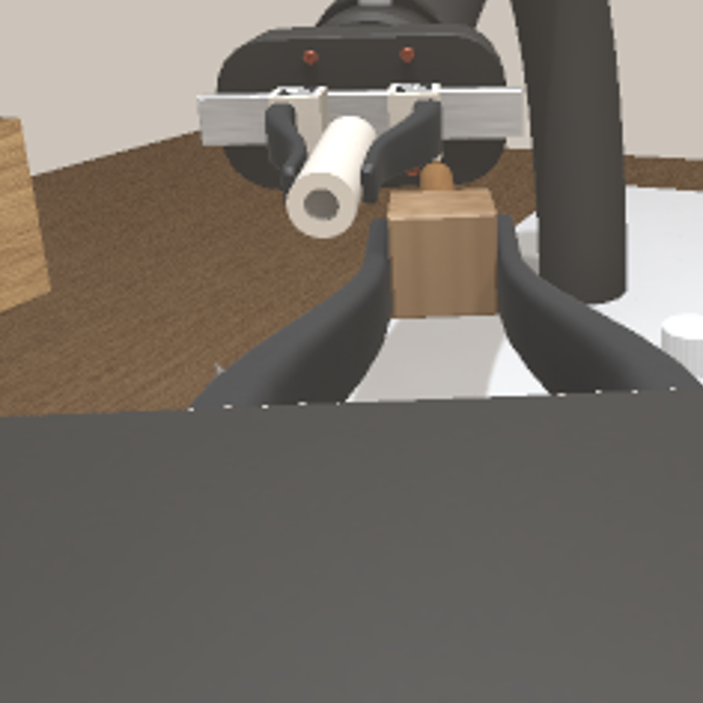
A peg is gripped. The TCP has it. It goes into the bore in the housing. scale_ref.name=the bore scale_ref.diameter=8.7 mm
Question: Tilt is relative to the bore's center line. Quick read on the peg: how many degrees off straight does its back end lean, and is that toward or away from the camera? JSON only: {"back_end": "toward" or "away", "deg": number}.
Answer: {"back_end": "toward", "deg": 5}
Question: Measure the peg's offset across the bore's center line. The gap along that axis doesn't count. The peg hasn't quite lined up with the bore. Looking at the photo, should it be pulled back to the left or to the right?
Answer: It should be pulled back to the left.
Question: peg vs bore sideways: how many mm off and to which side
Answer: 24.2 mm, right
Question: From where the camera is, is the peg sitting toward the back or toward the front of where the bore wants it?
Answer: front
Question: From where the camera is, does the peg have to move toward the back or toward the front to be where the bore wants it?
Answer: back
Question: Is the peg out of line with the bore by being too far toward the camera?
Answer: Yes
